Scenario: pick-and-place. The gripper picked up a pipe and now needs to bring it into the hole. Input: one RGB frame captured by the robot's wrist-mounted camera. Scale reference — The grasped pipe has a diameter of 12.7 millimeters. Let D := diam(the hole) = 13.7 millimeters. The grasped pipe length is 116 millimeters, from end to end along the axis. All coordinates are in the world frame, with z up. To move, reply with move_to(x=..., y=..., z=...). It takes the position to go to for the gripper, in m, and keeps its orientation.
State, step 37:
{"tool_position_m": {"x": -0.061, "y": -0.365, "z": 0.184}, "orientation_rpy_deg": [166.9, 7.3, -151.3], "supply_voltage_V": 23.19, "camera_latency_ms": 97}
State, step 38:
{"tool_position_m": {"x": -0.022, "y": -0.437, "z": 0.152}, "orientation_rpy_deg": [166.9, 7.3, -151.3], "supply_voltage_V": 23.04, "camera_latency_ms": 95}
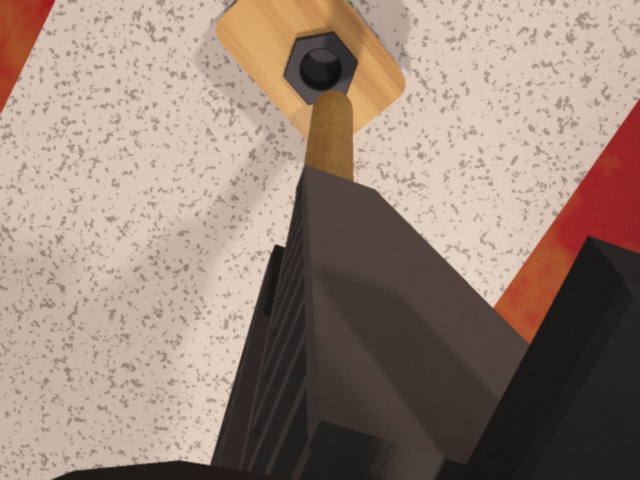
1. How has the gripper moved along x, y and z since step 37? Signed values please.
{"x": 0.039, "y": -0.072, "z": -0.032}
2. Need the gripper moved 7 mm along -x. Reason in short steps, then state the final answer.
Now at {"x": -0.022, "y": -0.437, "z": 0.152}
Move by {"x": -0.007, "y": 0.000, "z": 0.000}
x: -0.022 - 0.007 = -0.029
y: -0.437 + 0.000 = -0.437
z: 0.152 + 0.000 = 0.152
Answer: move_to(x=-0.029, y=-0.437, z=0.152)
